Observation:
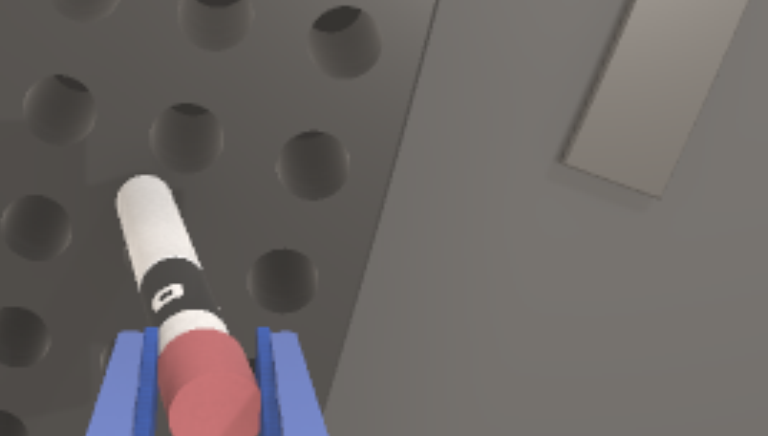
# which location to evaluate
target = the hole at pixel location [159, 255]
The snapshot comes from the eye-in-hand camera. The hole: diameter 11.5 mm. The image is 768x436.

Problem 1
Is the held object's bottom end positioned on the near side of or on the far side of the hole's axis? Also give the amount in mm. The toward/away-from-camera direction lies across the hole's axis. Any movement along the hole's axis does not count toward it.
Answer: near side, 9.3 mm

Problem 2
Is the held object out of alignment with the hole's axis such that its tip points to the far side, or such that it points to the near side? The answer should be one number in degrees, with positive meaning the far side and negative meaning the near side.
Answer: 3

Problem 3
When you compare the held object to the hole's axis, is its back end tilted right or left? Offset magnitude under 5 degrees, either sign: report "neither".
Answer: right

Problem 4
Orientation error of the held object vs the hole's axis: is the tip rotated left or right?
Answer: left

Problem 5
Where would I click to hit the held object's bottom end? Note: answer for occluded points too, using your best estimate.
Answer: [143, 199]

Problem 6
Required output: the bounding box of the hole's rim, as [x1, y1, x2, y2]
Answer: [124, 222, 195, 288]

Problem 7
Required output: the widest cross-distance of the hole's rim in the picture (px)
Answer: 72 px

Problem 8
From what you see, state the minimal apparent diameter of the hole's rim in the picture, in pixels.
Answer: 65 px

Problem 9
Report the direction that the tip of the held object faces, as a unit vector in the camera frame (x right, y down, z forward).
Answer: [-0.15, -0.20, 0.97]

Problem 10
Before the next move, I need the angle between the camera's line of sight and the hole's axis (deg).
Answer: 23 degrees
